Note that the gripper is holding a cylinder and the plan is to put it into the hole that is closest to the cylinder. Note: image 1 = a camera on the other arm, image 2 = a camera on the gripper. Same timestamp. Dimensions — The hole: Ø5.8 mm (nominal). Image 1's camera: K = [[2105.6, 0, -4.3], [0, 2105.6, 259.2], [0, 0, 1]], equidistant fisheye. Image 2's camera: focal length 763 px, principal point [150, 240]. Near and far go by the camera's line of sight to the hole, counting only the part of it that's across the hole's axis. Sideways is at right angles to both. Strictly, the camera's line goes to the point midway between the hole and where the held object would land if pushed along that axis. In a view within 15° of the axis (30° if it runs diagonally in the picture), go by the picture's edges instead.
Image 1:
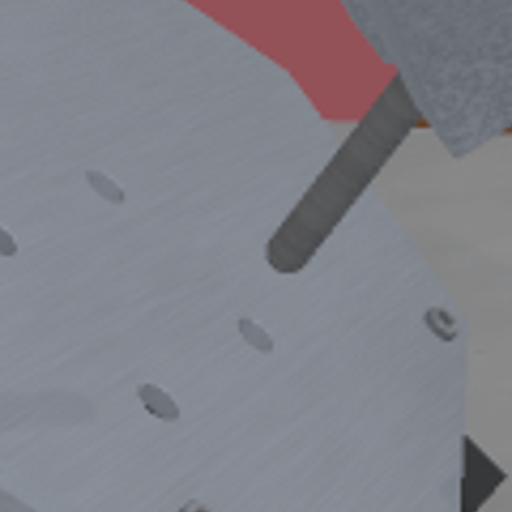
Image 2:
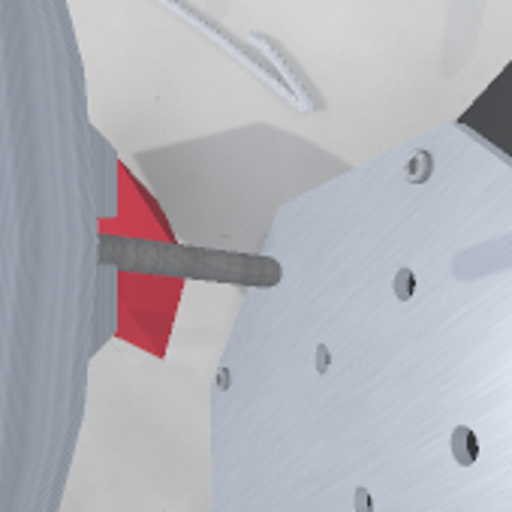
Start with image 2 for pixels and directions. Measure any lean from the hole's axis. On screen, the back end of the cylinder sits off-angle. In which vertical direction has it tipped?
Up

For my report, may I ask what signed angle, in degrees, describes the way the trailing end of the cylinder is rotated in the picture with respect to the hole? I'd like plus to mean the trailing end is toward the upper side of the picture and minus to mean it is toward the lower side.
+2°

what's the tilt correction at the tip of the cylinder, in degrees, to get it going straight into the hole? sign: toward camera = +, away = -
+6°

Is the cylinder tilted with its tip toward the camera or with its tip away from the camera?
It's tilted 6° with its tip away from the camera.
